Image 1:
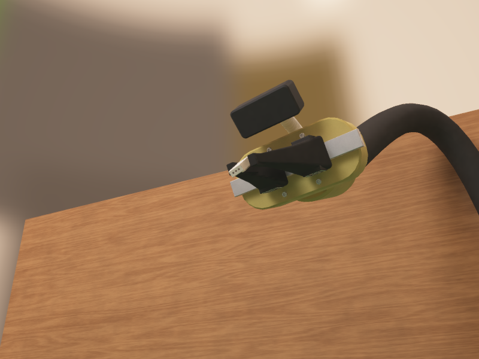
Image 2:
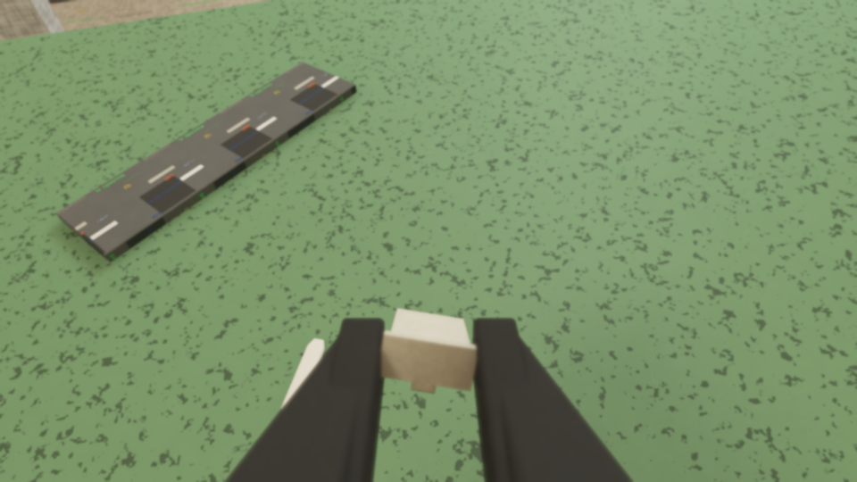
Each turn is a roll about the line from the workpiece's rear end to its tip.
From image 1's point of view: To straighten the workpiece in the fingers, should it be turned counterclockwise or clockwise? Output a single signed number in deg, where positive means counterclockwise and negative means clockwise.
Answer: -9
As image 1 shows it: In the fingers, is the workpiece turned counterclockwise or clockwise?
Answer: Counterclockwise
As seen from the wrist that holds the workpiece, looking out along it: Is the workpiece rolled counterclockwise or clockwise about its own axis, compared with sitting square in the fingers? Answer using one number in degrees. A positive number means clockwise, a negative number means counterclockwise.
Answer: +9
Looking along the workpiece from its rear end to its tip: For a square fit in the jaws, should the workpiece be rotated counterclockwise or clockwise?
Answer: Counterclockwise
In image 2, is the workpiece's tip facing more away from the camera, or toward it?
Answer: Away
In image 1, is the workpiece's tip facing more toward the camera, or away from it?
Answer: Toward
